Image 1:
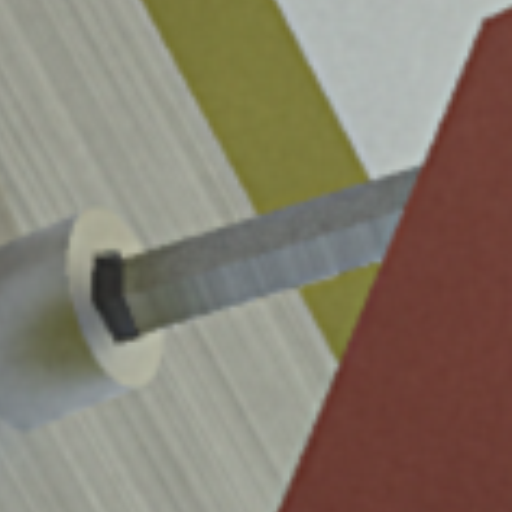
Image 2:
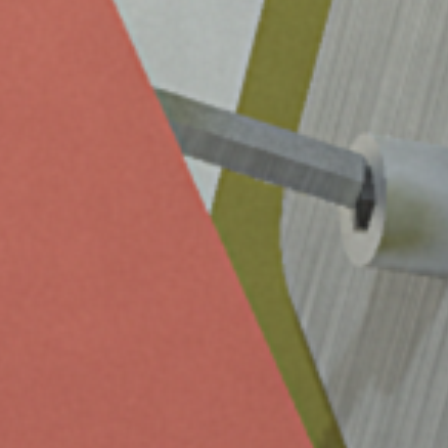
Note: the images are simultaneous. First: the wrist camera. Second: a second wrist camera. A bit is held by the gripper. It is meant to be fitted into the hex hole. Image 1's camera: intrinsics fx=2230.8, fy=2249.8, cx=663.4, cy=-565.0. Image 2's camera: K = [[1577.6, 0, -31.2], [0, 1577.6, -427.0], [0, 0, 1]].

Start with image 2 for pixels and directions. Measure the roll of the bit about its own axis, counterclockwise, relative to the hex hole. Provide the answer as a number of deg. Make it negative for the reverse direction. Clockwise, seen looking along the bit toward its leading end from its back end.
0.0
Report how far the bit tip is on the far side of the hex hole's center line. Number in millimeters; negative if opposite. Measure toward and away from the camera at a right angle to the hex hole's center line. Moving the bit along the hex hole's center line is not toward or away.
+0.3
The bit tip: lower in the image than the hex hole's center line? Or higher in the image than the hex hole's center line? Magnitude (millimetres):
1.2 mm higher
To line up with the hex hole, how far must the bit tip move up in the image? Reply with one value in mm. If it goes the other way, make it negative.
-1.2
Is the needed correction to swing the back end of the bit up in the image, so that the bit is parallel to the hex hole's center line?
no
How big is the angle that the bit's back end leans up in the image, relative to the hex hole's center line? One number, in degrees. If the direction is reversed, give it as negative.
+8.5
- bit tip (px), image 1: (134, 296)
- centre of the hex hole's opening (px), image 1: (116, 295)
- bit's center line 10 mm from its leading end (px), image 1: (301, 244)
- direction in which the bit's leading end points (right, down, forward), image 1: [-0.95, 0.30, 0.03]
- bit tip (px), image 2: (356, 182)
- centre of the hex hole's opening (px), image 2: (362, 198)
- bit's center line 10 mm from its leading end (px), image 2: (239, 144)
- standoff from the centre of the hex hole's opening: 0.4 mm
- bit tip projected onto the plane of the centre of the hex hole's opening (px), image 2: (361, 182)
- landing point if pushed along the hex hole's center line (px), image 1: (128, 299)
